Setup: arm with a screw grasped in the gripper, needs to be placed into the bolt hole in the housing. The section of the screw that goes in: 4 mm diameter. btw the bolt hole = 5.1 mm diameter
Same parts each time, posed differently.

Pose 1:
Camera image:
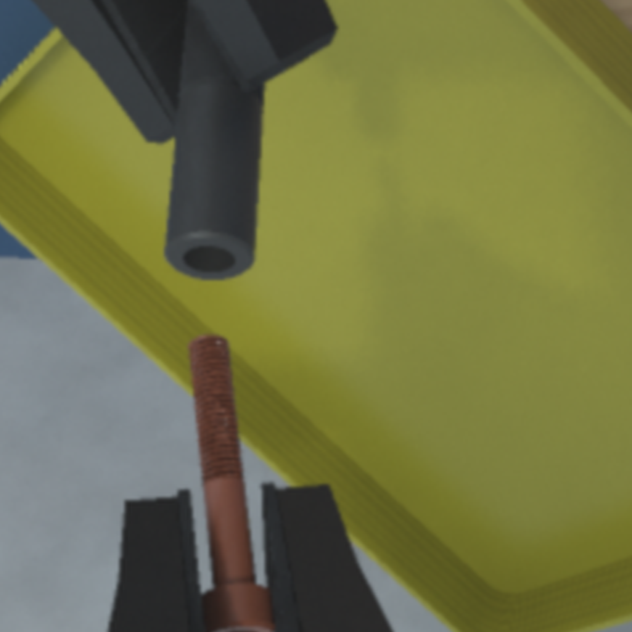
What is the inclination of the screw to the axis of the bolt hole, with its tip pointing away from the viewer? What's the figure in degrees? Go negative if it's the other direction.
0
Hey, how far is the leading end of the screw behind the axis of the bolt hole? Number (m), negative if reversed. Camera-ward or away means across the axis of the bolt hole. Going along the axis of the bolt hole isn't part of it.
0.0010
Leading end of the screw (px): x=208, y=343

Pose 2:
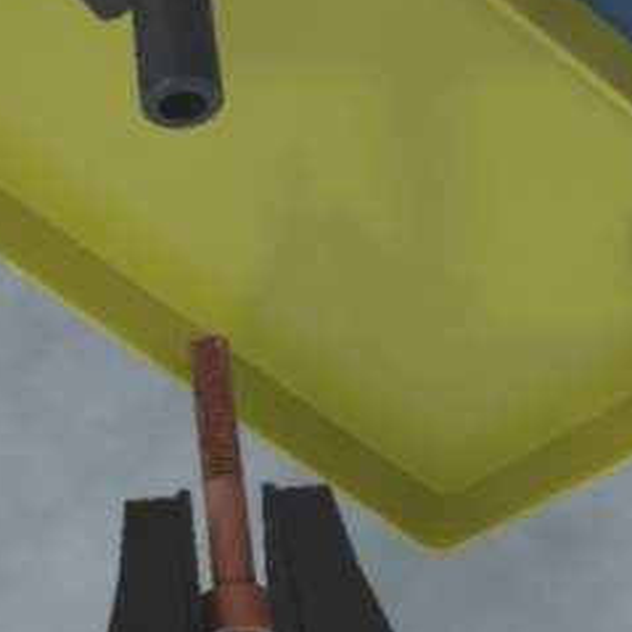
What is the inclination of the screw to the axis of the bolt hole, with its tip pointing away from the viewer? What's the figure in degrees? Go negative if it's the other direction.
0
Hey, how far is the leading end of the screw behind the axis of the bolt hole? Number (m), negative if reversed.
0.0000
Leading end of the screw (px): x=208, y=343

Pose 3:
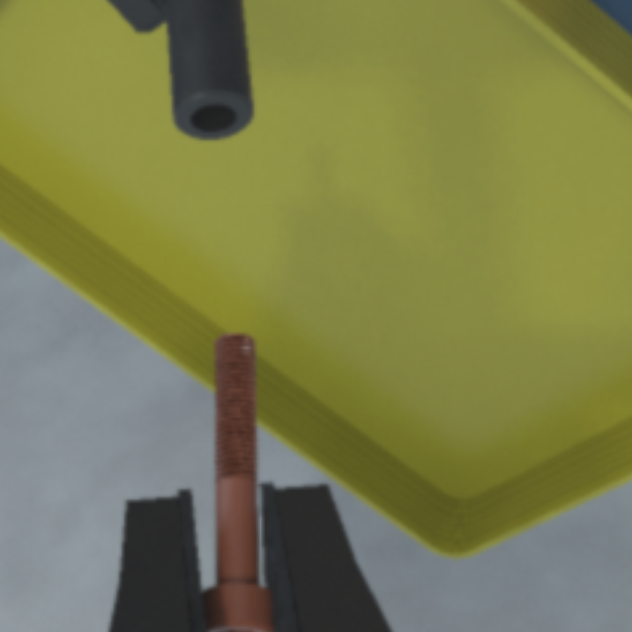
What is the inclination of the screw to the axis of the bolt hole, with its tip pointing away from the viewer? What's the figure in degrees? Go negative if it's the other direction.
0
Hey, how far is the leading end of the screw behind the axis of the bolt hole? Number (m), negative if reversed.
-0.0056
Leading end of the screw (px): x=235, y=341

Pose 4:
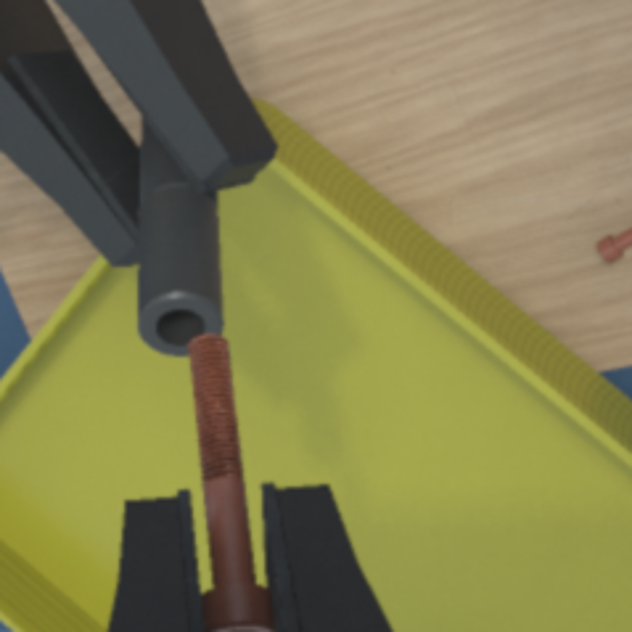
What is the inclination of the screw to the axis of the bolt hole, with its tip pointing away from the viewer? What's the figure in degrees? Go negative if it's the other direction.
-20
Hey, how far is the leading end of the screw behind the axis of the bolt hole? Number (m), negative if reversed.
-0.0052
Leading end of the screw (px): x=208, y=343

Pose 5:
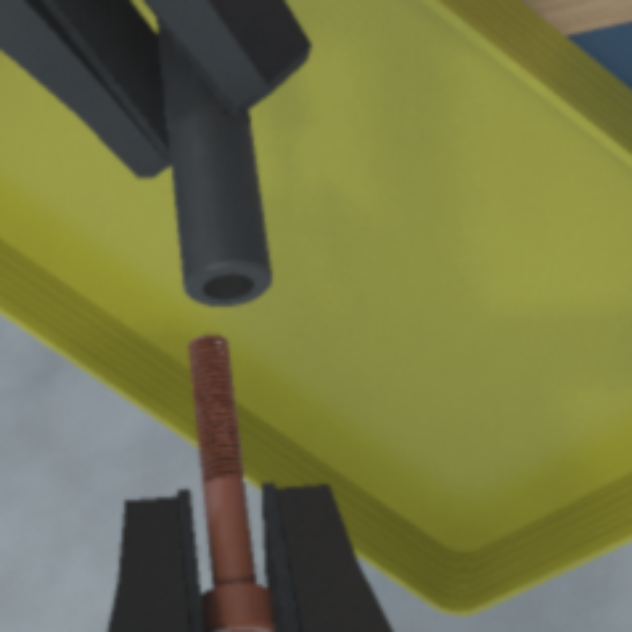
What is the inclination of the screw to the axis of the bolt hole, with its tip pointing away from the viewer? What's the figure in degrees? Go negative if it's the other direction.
0
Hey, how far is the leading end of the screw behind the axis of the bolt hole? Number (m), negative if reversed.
-0.0027
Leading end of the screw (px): x=208, y=343

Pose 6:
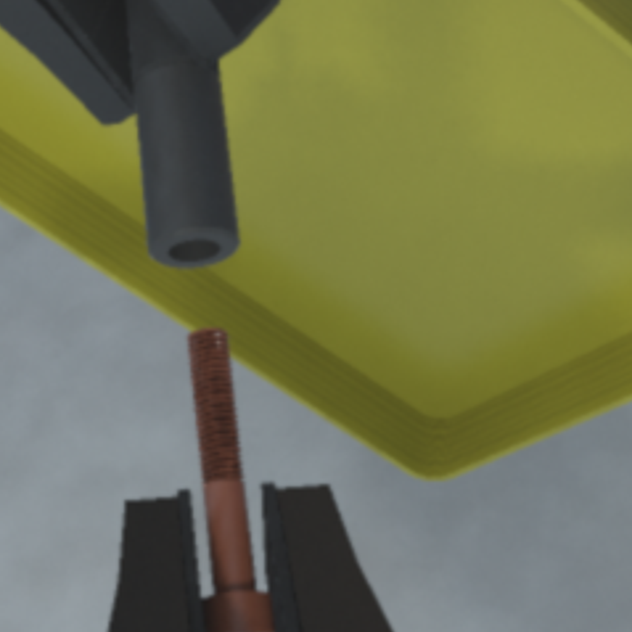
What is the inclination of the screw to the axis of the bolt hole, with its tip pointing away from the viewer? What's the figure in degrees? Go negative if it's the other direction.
0
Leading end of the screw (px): x=207, y=334

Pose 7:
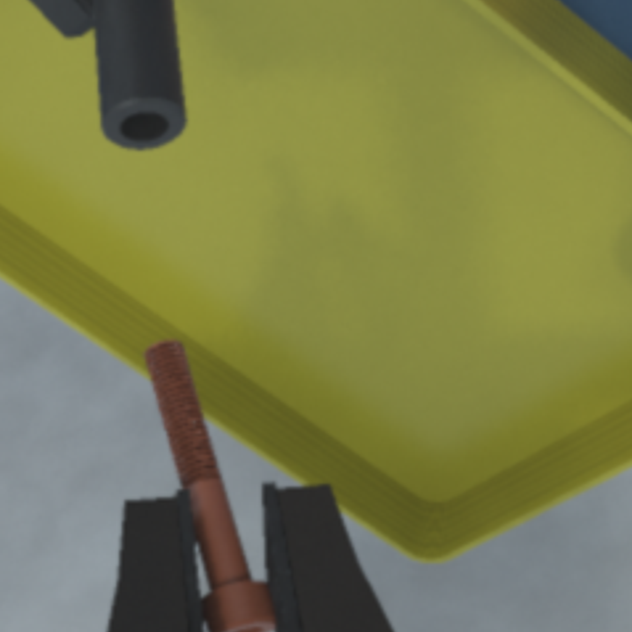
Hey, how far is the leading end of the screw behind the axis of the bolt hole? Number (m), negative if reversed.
0.0018
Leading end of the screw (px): x=163, y=349

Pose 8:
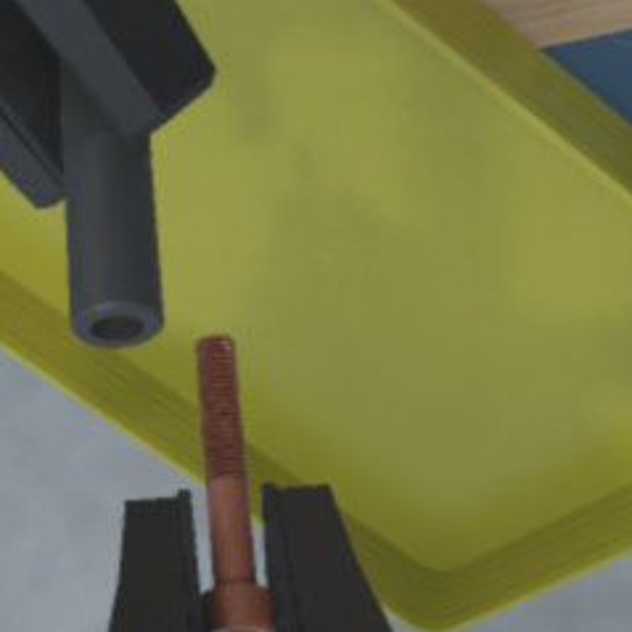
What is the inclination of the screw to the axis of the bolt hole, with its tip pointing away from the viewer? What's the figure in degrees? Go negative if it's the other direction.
0
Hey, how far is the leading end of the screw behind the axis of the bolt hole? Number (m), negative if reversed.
0.0041
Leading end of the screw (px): x=214, y=342
